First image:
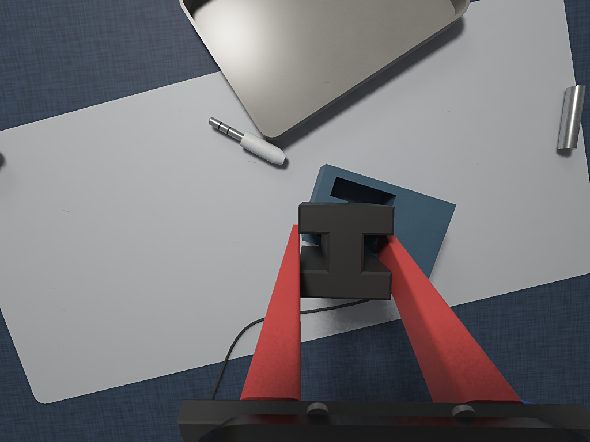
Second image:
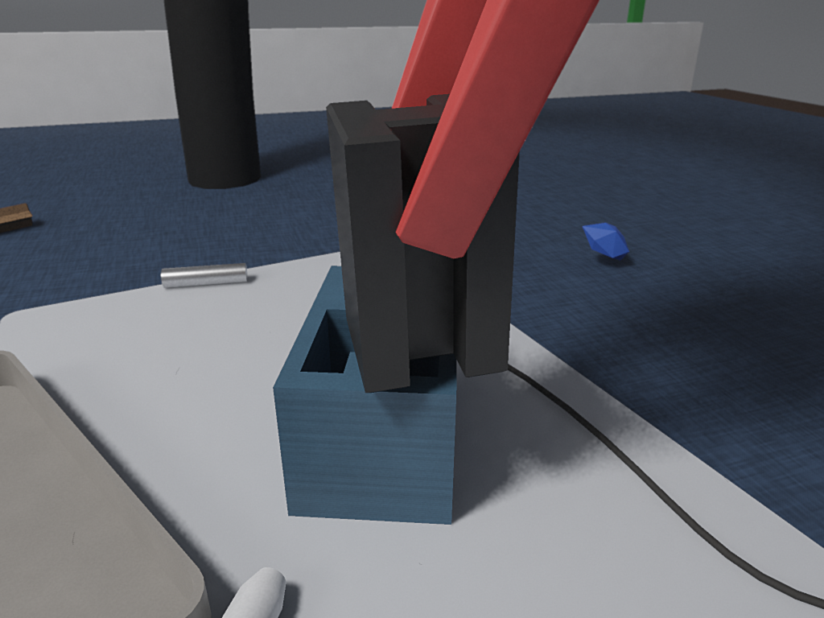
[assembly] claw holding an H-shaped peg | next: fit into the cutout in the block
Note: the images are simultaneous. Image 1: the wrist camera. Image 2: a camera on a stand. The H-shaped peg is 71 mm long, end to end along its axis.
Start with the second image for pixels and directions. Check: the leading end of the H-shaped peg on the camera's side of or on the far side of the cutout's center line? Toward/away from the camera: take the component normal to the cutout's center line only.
camera's side
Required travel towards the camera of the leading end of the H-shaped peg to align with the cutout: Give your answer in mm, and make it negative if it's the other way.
-13.3
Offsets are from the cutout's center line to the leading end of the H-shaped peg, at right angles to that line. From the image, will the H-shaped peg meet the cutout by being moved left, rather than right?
Yes
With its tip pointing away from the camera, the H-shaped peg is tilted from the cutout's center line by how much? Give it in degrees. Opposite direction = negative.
+3
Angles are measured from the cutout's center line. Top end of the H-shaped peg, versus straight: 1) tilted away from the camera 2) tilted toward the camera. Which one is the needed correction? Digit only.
1
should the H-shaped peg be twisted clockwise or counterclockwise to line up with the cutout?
clockwise
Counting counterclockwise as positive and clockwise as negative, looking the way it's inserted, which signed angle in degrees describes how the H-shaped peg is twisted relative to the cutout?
16°
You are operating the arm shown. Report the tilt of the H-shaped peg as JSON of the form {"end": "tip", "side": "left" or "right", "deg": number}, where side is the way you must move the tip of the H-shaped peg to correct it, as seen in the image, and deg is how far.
{"end": "tip", "side": "left", "deg": 2}
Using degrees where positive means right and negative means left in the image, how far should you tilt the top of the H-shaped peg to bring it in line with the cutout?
2°
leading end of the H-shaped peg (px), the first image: (333, 233)
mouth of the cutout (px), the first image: (356, 216)
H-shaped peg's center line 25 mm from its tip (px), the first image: (336, 239)
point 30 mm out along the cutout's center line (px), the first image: (366, 221)
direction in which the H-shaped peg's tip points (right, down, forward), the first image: [0.05, -0.08, 1.00]
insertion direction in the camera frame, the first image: [0.00, -0.12, 0.99]
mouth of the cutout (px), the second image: (377, 339)
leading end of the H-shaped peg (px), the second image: (421, 345)
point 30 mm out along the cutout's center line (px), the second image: (374, 255)
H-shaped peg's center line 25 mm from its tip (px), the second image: (419, 273)
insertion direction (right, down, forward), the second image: [0.00, 0.90, 0.44]
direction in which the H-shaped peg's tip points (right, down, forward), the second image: [0.03, 0.87, 0.49]
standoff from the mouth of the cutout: 5.2 mm
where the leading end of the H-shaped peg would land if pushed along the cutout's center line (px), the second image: (421, 360)
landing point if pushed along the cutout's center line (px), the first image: (332, 232)
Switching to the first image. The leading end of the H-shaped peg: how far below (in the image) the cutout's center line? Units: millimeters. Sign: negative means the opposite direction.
+11.2
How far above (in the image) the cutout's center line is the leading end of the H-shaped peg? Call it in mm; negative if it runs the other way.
-11.2
